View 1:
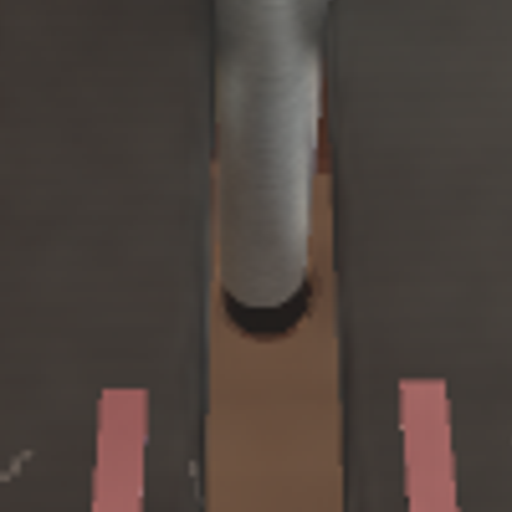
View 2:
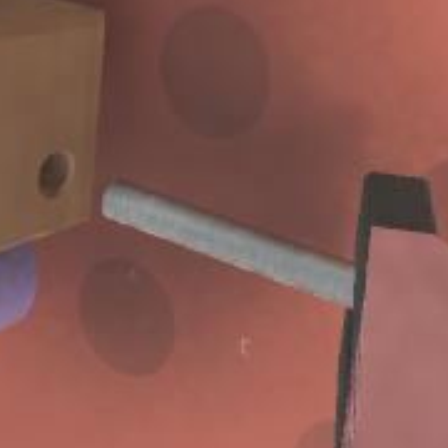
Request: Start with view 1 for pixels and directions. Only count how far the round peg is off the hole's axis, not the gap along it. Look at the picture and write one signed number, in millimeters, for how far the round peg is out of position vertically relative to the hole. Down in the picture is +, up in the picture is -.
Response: +2 mm
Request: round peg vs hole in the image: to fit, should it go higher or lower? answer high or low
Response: high
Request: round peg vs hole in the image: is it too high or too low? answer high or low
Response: low
